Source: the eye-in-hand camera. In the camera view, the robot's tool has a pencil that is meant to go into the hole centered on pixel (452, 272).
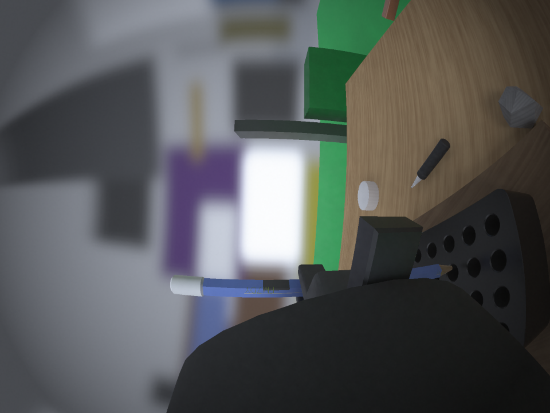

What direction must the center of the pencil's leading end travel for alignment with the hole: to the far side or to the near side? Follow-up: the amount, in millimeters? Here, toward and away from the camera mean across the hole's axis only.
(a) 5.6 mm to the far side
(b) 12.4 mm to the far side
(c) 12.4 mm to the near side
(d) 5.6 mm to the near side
a
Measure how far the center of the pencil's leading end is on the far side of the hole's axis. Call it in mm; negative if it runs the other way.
-5.6
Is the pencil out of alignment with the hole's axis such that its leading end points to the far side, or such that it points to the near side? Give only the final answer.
Far side
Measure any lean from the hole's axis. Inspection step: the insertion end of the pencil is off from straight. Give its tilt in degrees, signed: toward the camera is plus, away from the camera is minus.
-3°
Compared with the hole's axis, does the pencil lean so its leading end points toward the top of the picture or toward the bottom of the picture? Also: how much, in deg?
2° up
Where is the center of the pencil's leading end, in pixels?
(455, 266)
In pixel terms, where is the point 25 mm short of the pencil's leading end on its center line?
(426, 273)
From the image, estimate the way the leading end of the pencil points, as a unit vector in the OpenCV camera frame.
[1.00, 0.01, 0.06]
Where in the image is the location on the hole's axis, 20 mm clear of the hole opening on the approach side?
(429, 276)
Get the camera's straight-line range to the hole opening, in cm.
14.6 cm
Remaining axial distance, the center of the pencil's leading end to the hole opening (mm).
2.6 mm
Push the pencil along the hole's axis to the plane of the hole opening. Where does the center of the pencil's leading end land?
(457, 266)
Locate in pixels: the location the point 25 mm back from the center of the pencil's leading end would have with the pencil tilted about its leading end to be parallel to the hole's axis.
(424, 271)
